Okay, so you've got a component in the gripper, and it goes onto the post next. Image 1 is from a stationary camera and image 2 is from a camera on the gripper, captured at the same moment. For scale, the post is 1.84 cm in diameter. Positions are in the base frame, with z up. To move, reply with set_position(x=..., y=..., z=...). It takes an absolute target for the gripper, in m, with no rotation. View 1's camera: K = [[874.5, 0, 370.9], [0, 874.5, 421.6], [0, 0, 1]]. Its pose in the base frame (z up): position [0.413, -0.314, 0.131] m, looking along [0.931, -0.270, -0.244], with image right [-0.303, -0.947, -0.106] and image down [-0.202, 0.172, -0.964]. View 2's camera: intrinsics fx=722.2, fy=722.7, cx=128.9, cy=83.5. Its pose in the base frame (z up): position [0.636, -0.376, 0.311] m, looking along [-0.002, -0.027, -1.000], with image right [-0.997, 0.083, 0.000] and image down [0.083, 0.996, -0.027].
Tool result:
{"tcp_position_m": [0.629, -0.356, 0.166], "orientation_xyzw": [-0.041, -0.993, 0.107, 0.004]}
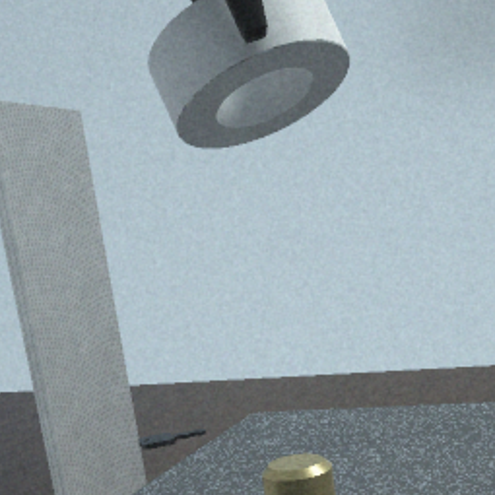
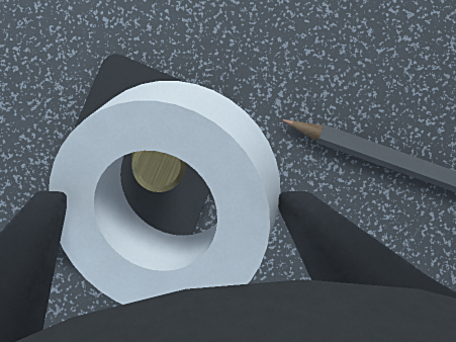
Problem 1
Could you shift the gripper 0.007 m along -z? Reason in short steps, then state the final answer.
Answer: Now at [0.629, -0.356, 0.166]
Move by [0.000, 0.000, -0.007]
x: 0.629 + 0.000 = 0.629
y: -0.356 + 0.000 = -0.356
z: 0.166 - 0.007 = 0.159
=> set_position(x=0.629, y=-0.356, z=0.159)

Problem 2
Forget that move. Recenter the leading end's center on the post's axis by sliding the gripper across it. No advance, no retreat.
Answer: set_position(x=0.629, y=-0.352, z=0.166)

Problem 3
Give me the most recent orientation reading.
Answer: [-0.041, -0.993, 0.107, 0.004]
